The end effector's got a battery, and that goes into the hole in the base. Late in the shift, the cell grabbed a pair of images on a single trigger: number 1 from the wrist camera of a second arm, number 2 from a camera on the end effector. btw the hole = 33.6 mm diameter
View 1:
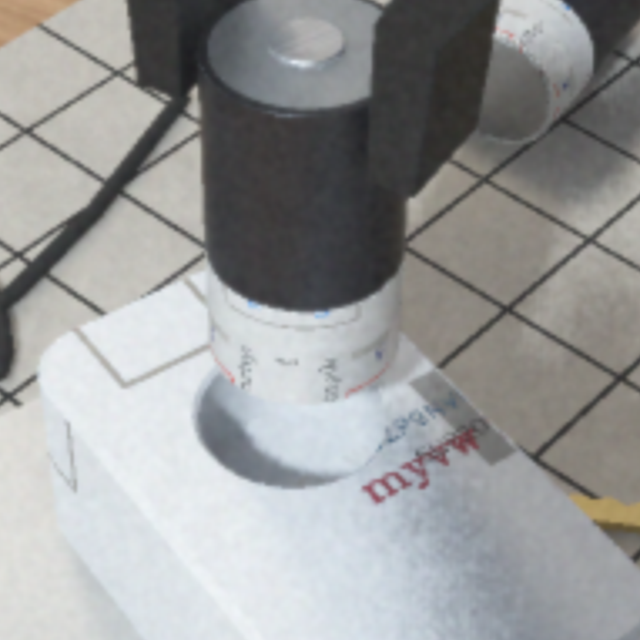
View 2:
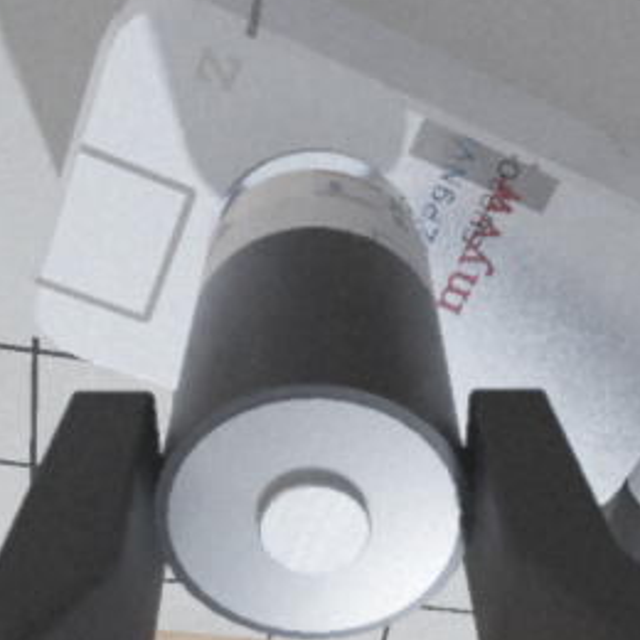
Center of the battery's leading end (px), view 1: (303, 338)
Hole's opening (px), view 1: (292, 411)
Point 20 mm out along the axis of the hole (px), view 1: (293, 332)
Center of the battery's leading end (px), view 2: (318, 277)
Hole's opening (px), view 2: (318, 257)
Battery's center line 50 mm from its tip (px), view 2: (315, 464)
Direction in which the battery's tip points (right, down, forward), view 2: [-0.08, -0.58, 0.81]
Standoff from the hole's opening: 15 mm
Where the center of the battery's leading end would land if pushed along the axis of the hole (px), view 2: (317, 235)
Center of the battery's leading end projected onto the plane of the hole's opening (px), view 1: (302, 398)
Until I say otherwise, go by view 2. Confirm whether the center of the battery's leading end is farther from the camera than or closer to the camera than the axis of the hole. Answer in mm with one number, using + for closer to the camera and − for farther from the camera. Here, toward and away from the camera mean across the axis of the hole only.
4
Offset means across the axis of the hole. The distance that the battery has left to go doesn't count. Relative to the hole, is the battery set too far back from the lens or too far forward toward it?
Too far forward toward the lens, 4 mm.
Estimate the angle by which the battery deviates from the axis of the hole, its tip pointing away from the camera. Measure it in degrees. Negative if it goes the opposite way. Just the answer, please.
1
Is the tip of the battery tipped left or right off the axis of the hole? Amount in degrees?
Right, 1°
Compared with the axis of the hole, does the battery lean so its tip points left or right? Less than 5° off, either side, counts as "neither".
neither
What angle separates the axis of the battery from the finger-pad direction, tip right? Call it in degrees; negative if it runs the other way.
1
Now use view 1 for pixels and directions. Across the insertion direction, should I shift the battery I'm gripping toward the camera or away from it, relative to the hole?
I should shift it toward the camera.
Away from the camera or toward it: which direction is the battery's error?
Away from the camera.
